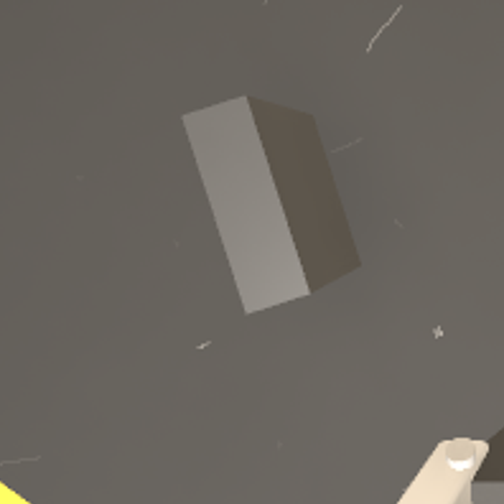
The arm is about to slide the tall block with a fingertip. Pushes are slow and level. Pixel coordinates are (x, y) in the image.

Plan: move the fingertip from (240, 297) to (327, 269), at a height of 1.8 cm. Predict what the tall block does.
It slides, and turns counterclockwise by about 35° (seen from above).
